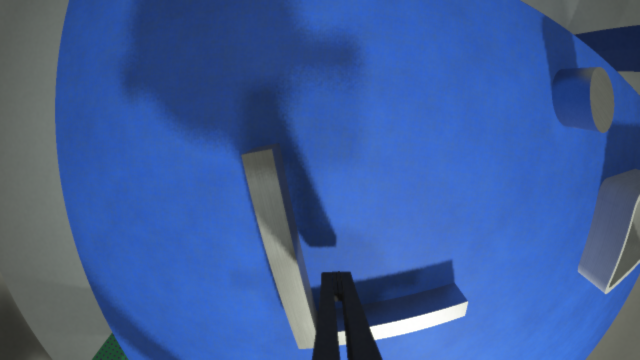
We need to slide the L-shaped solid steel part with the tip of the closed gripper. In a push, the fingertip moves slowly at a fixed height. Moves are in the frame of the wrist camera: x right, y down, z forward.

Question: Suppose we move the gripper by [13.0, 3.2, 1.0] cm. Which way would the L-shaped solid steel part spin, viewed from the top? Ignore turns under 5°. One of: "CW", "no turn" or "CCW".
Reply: no turn
